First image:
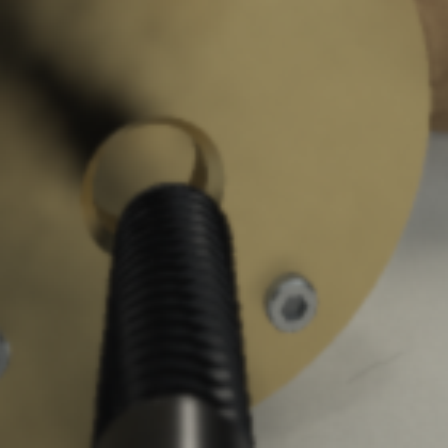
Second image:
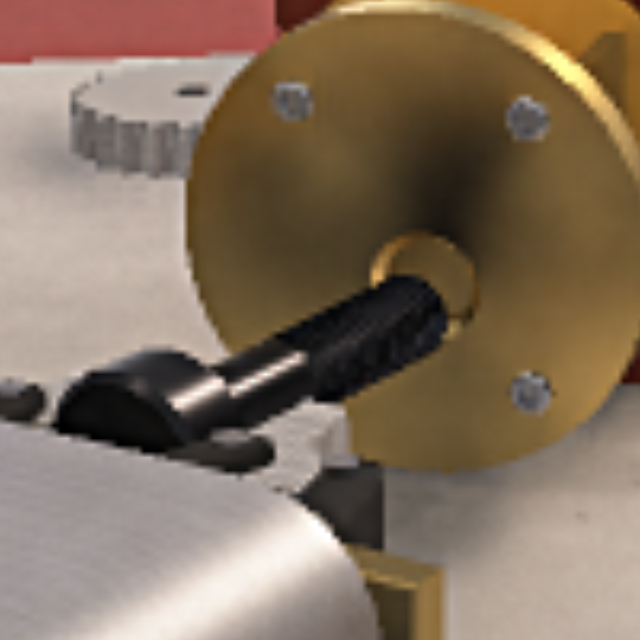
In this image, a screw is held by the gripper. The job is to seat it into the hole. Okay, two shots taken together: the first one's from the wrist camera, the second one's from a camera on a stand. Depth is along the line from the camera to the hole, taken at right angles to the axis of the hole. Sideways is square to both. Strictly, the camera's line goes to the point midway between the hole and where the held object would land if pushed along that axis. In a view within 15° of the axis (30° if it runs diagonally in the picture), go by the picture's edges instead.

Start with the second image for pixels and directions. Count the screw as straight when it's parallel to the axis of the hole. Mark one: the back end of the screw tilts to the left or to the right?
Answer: left
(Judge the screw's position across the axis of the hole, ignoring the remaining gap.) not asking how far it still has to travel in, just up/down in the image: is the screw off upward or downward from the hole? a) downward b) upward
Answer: a
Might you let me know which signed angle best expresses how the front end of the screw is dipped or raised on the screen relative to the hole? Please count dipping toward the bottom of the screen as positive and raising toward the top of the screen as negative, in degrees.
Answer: +2°
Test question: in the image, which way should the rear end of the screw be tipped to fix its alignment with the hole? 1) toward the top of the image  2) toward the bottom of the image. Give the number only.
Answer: 2
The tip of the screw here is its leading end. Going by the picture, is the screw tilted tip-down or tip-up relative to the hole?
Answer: tip-down
